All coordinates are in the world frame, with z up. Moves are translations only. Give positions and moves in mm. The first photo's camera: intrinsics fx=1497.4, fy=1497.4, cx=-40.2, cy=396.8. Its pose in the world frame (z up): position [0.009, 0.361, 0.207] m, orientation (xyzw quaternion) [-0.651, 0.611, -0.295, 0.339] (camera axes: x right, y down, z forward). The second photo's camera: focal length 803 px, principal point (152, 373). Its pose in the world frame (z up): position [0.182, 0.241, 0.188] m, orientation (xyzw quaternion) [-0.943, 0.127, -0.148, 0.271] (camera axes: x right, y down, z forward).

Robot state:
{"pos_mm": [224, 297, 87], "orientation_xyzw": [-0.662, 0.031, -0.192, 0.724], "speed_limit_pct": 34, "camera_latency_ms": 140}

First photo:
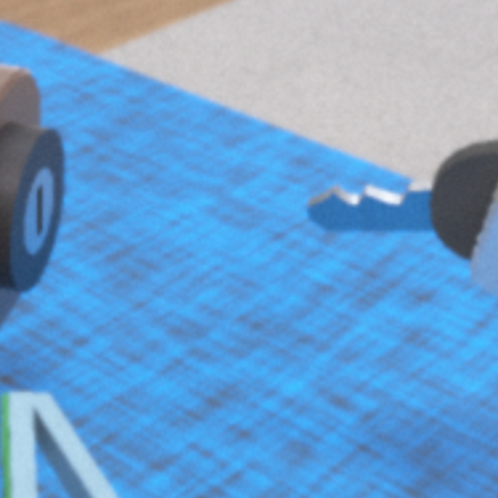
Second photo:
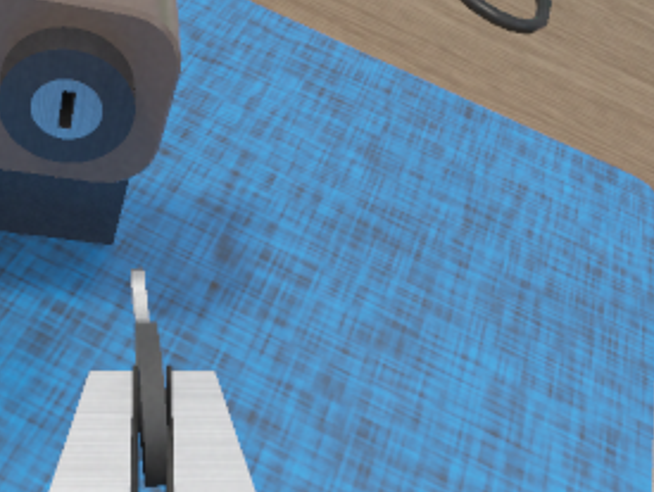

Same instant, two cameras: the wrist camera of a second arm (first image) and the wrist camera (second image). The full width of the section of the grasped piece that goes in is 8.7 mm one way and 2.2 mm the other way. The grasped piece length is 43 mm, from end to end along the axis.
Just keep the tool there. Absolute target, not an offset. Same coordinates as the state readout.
[224, 297, 87]
